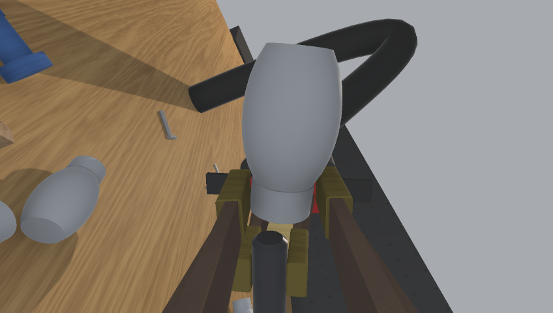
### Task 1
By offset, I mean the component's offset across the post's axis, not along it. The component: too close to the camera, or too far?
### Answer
Too far

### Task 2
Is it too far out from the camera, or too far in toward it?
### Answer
Too far out from the camera, 8.5 mm.

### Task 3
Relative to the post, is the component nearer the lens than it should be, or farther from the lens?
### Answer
Farther

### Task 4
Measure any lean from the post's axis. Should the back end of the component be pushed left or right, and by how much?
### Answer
Left, 6°

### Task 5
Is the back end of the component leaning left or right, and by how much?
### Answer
Right, 6°

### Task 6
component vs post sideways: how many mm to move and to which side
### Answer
4.1 mm, left

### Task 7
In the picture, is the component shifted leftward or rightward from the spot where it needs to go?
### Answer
It's shifted rightward.

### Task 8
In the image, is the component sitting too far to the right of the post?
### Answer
Yes
